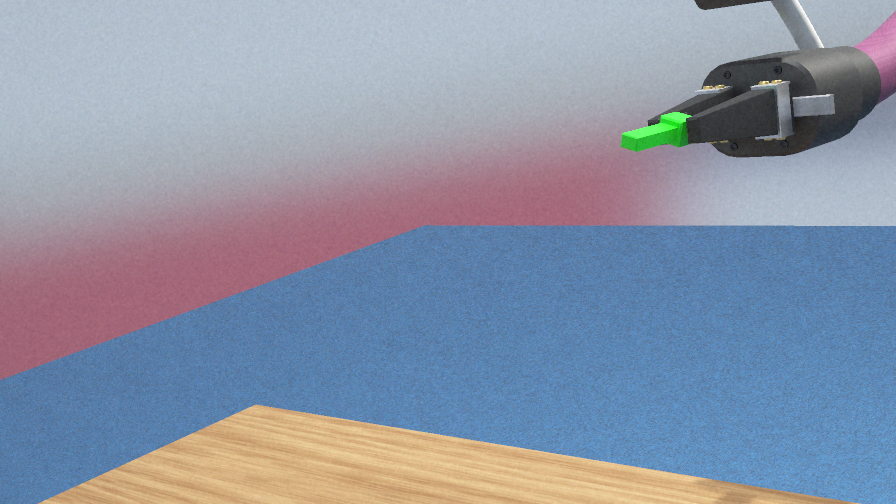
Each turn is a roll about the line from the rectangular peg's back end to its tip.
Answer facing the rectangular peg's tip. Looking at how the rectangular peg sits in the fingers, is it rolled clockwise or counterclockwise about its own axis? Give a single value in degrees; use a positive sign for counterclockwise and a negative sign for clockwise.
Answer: -18
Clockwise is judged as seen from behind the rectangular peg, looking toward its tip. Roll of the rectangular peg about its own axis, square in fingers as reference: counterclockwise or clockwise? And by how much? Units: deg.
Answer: Counterclockwise, 18°
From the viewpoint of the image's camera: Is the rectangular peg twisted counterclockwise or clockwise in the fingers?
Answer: Clockwise
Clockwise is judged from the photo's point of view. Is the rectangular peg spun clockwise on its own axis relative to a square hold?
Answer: Yes
